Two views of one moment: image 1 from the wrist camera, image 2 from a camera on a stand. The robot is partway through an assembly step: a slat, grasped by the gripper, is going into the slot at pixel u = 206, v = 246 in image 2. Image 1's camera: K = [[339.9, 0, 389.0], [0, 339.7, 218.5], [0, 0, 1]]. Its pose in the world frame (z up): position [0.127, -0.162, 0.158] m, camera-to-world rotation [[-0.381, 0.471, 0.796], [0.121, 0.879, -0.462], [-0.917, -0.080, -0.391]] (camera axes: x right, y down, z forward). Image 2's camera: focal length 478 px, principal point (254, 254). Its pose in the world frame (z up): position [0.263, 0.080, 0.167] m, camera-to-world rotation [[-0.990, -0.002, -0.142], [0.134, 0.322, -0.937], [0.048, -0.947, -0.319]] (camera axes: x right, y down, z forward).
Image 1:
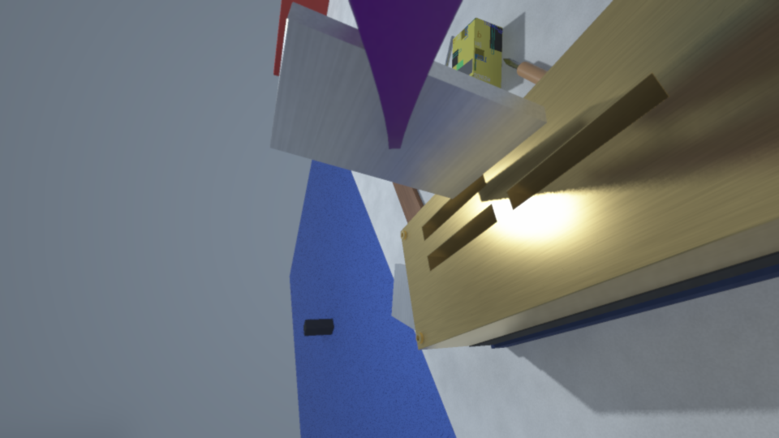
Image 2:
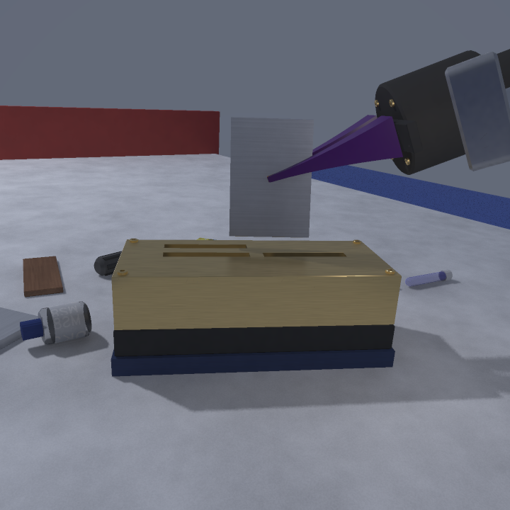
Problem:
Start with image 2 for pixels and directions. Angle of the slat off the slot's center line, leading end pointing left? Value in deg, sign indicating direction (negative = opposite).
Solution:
-1
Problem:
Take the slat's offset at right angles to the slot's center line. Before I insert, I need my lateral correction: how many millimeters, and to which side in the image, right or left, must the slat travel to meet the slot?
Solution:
43.8 mm, left
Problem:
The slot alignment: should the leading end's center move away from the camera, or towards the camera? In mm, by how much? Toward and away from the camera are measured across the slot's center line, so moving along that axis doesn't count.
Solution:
0.5 mm towards
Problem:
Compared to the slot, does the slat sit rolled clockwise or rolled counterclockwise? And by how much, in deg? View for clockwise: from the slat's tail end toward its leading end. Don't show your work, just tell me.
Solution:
6 deg clockwise
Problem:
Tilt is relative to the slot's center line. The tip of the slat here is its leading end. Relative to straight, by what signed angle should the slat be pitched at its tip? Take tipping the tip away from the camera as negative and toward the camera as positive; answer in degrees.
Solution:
-10°
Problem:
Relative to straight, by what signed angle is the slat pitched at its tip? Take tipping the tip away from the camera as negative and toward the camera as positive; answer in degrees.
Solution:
+10°
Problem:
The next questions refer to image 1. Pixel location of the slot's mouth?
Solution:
(449, 209)
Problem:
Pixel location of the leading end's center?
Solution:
(491, 160)
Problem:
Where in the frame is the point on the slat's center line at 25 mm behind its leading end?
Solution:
(433, 141)
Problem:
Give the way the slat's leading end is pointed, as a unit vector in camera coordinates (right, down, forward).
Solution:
[0.92, 0.23, 0.31]
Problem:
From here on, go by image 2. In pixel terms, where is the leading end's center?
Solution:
(268, 236)
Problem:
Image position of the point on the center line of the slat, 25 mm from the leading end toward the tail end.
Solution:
(269, 200)
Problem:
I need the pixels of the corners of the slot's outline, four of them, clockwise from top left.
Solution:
(164, 244), (245, 244), (247, 248), (164, 247)
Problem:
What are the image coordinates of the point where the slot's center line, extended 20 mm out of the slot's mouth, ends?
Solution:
(206, 218)
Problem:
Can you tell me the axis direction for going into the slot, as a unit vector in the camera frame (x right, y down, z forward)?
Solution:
[-0.05, 0.95, 0.32]
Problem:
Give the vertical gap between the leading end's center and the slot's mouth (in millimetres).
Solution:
8.7
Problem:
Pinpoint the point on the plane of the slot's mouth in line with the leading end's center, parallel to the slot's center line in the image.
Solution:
(268, 248)
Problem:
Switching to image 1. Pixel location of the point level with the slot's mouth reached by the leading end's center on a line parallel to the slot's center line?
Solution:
(508, 164)
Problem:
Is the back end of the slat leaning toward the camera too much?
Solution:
No
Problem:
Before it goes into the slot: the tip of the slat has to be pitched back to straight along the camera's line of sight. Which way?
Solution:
Away from the lens
